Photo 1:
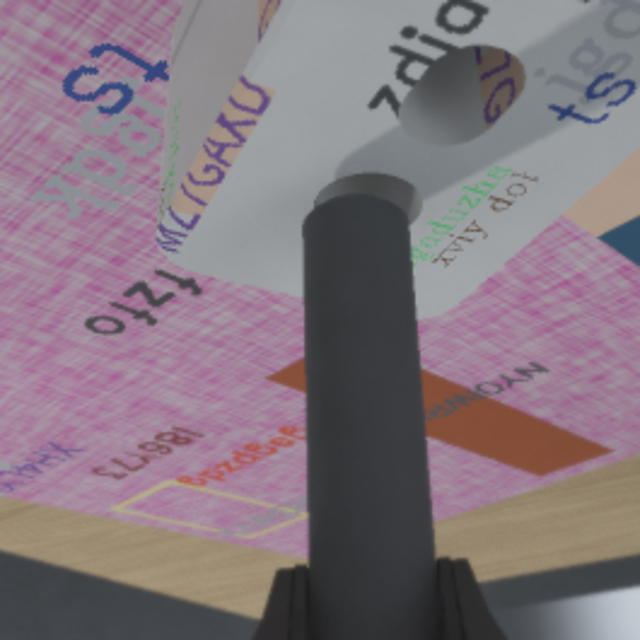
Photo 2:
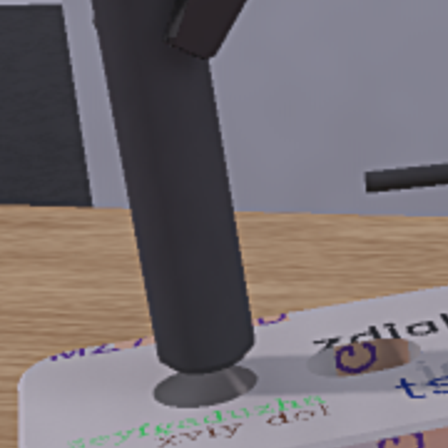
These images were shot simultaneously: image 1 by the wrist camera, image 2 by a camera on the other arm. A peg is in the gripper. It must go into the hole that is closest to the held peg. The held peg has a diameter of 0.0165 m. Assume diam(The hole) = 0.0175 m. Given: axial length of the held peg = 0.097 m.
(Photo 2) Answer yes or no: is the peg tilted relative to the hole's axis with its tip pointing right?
Yes

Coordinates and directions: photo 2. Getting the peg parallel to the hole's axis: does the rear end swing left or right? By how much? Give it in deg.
2.0° right

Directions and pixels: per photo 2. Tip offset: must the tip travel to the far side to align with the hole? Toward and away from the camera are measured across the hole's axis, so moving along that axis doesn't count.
No

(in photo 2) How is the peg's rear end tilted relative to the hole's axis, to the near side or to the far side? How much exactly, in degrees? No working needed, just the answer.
1.4° to the near side

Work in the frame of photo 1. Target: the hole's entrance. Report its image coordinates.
(368, 207)

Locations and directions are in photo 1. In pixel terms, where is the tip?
(355, 216)

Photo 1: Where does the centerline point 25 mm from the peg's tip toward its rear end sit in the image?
(362, 362)

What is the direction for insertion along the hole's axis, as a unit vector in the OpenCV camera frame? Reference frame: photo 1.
[-0.05, -0.87, 0.49]

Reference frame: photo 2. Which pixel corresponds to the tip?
(208, 358)

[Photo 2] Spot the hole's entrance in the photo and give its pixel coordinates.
(205, 385)

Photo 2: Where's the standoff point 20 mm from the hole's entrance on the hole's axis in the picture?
(190, 275)

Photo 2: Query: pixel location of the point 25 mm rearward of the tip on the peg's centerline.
(184, 221)

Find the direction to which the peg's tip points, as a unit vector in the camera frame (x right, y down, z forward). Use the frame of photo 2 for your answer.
[0.09, 0.94, 0.32]

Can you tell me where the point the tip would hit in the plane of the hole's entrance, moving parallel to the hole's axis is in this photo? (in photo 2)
(211, 377)

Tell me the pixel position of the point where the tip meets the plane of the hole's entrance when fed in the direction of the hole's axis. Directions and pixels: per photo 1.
(354, 197)
